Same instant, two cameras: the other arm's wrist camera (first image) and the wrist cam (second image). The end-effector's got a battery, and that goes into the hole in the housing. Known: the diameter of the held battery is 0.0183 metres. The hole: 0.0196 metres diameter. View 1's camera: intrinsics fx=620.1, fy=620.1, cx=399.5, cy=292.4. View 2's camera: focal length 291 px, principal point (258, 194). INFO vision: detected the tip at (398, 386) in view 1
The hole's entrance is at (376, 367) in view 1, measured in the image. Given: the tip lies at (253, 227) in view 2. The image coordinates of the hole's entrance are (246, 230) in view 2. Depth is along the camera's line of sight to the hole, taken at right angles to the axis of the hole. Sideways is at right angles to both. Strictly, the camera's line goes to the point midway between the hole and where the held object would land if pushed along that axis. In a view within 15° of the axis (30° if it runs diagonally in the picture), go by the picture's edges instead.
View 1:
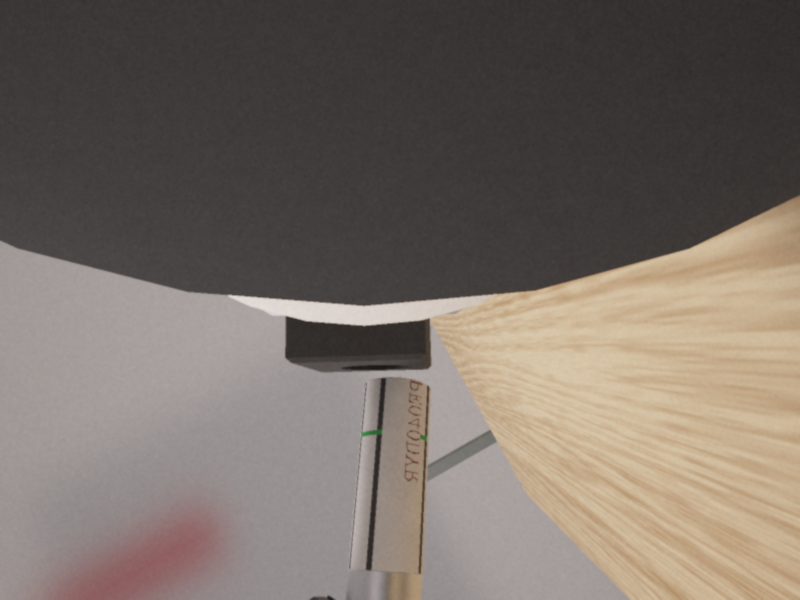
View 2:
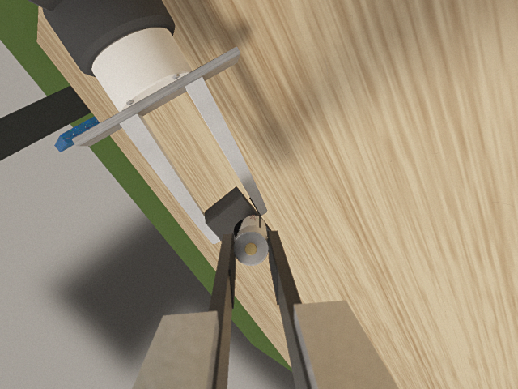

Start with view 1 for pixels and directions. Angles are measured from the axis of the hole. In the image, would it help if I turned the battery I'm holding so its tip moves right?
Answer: No

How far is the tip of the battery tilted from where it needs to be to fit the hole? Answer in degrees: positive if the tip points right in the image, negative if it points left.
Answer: +5.2°

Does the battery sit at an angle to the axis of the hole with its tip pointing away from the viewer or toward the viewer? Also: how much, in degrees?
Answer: Away, 14.2°

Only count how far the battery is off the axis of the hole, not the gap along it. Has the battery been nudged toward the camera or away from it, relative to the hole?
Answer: Toward it
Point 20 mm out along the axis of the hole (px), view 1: (377, 440)
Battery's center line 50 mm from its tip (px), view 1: (384, 585)
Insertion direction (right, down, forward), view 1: [-0.02, -0.98, 0.19]
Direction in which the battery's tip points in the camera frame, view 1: [0.06, -0.90, 0.42]
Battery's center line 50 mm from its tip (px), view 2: (251, 242)
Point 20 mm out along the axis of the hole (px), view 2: (251, 240)
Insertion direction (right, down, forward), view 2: [-0.21, -0.21, 0.96]
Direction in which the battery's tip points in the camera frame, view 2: [0.00, -0.06, 1.00]
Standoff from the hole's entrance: 5.4 mm
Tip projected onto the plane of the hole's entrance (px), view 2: (252, 225)
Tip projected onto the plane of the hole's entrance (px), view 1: (397, 366)

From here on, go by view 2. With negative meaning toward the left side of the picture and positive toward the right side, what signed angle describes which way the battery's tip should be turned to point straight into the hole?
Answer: -6.4°

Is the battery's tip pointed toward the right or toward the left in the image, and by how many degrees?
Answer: Toward the right, 6.4°

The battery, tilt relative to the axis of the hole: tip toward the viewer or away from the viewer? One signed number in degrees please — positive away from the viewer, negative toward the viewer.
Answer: 13.7
